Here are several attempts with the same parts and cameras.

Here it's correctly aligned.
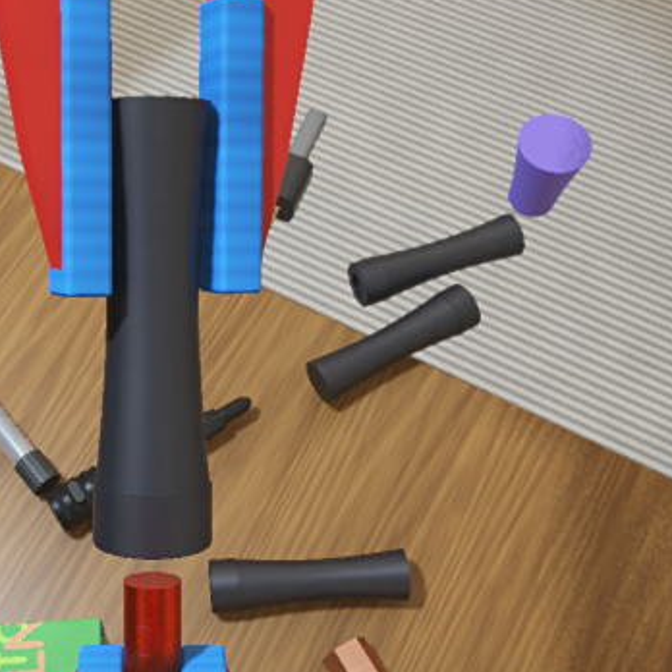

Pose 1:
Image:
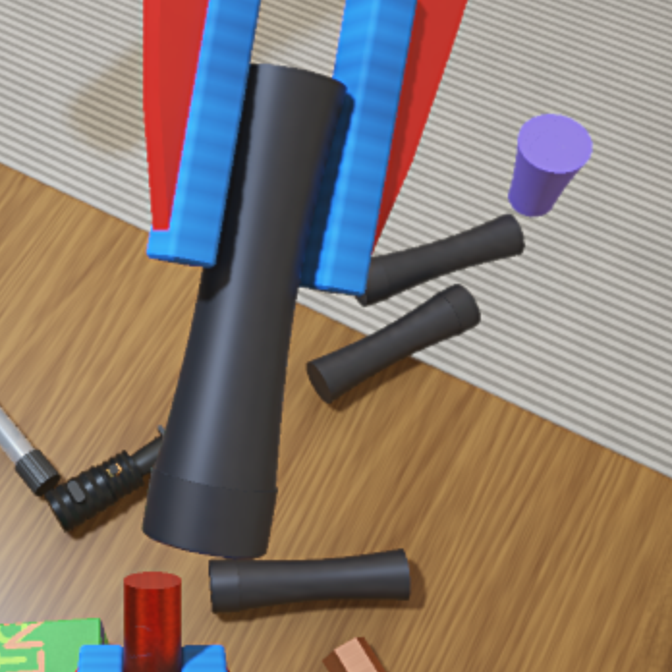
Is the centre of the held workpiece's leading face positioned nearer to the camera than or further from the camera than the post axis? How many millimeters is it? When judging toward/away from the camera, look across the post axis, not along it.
11 mm nearer
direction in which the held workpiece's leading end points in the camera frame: [-0.17, 0.98, 0.03]

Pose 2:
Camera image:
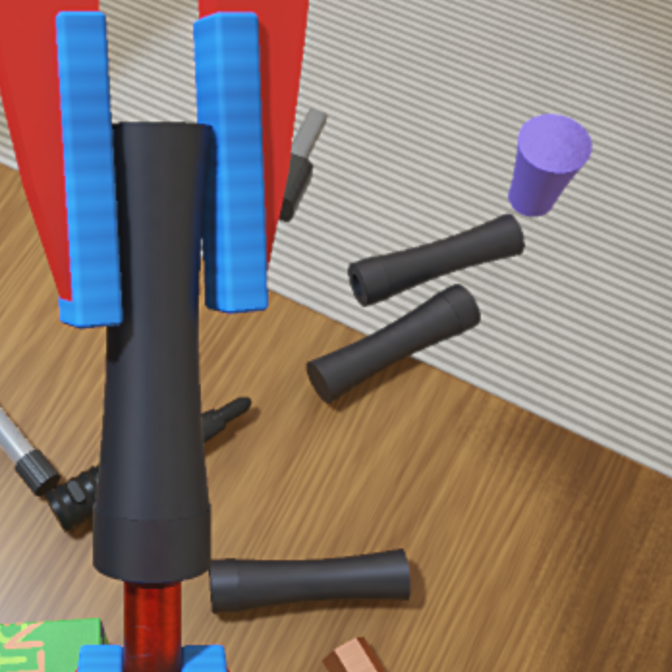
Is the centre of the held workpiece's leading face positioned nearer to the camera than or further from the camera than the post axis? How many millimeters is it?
0 mm
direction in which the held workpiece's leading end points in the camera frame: [0.00, 1.00, 0.10]

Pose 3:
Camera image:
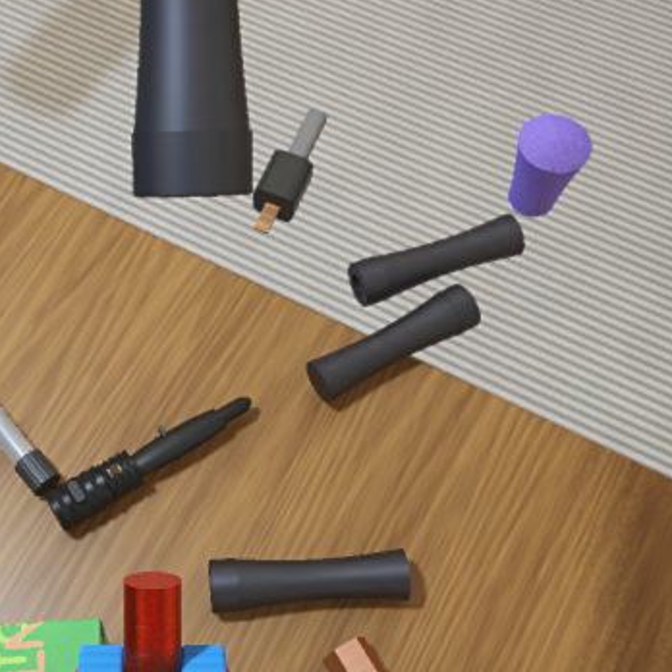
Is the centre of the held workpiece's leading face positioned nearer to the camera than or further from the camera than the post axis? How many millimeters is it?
2 mm further
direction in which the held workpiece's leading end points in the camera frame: [0.03, 0.99, 0.15]

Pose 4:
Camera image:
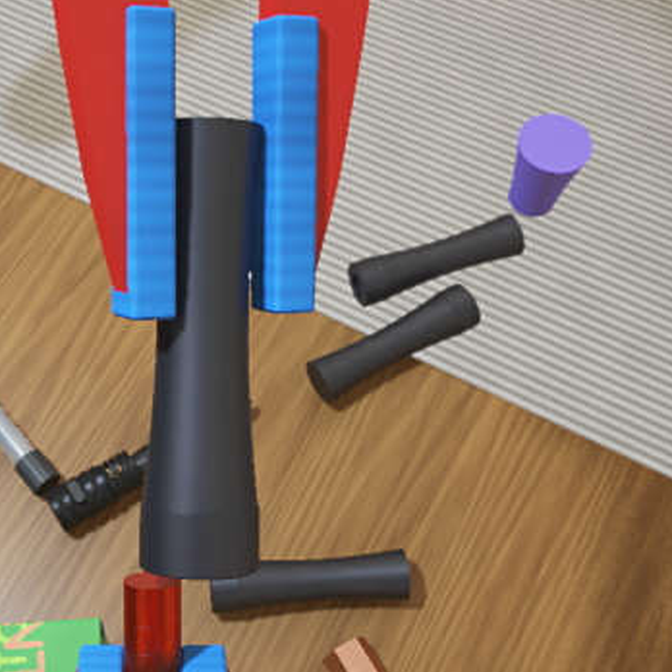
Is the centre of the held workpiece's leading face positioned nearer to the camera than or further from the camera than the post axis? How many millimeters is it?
2 mm nearer
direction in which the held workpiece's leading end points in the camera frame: [-0.01, 1.00, 0.01]

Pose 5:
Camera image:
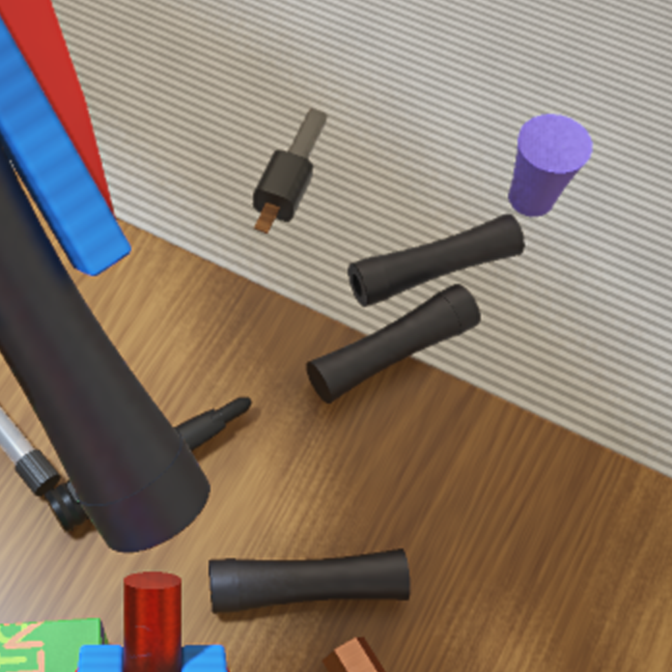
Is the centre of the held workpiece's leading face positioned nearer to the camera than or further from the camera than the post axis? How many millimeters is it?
1 mm nearer
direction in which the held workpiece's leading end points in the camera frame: [0.47, 0.81, 0.36]

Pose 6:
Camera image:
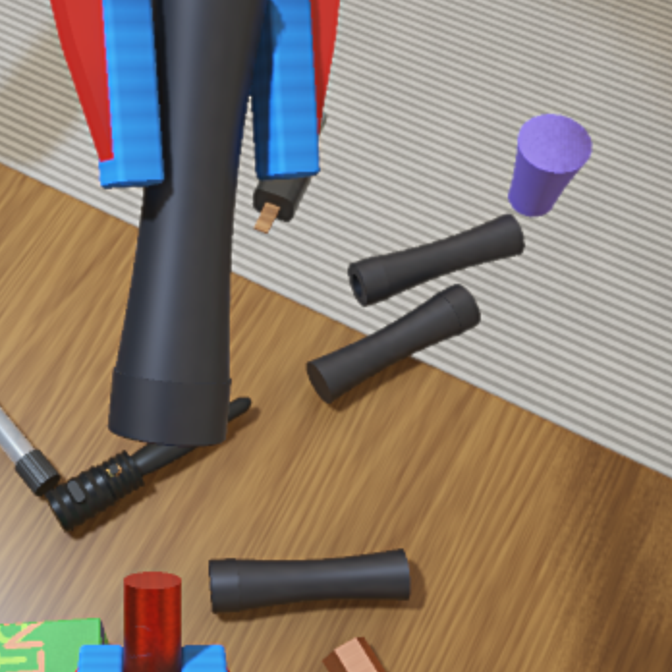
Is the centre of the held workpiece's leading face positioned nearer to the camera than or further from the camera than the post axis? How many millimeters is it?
1 mm further
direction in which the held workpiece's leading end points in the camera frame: [-0.09, 0.99, 0.11]
